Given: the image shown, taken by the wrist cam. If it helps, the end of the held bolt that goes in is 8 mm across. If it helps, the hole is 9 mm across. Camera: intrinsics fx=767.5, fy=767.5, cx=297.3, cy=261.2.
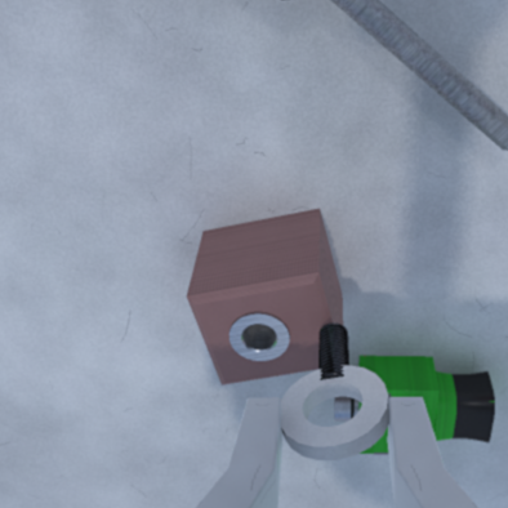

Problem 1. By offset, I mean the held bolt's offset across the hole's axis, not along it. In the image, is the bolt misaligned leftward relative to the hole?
No

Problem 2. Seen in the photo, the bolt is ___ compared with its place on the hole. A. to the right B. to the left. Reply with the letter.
A

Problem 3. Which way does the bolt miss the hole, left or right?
right

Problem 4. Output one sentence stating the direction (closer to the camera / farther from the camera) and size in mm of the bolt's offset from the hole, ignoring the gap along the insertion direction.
The bolt is 3.7 mm closer to the camera.

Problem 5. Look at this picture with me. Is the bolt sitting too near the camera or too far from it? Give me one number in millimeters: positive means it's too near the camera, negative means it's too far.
+3.7 mm

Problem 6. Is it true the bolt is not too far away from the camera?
Yes
